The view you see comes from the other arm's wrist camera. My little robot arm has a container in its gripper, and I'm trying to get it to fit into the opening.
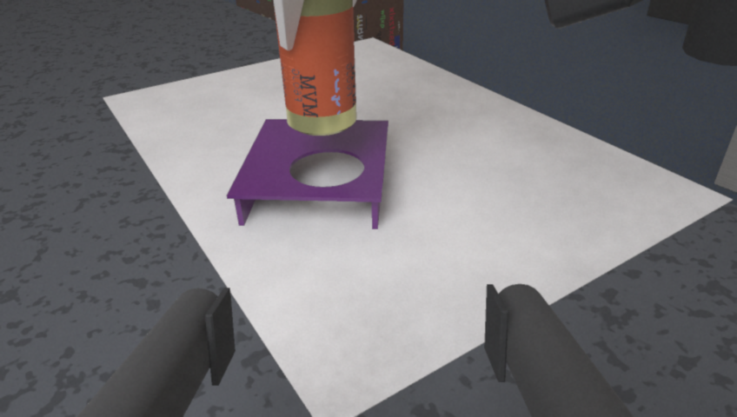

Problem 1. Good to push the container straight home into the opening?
Yes. It's lined up and straight, so slide it straight in.
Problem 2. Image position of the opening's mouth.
[326, 166]
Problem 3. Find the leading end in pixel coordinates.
[322, 121]
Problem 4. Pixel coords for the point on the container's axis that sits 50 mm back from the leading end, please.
[314, 20]
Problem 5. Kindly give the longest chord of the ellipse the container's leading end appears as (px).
61 px
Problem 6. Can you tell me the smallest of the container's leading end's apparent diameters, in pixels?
26 px
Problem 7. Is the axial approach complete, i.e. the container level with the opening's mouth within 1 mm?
no
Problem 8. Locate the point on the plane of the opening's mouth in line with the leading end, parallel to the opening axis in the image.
[325, 165]
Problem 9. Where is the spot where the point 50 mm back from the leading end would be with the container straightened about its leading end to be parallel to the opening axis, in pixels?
[315, 20]
